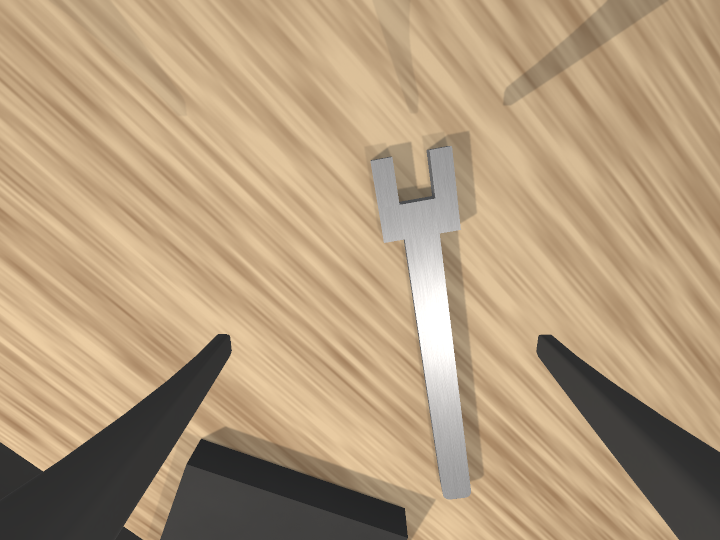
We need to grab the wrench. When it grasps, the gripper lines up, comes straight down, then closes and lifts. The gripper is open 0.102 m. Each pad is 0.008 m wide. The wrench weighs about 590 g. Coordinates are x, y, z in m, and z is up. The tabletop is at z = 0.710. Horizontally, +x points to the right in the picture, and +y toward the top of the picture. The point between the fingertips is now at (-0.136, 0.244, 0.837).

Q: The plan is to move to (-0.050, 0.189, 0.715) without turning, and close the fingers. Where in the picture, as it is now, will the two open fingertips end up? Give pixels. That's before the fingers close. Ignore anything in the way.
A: (426, 330) and (580, 330)

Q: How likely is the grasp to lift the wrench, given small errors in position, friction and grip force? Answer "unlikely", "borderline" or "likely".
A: unlikely

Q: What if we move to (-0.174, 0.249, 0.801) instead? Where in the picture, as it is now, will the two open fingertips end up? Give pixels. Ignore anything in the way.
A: (167, 289) and (409, 289)

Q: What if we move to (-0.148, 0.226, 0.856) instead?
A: (173, 424) and (512, 426)
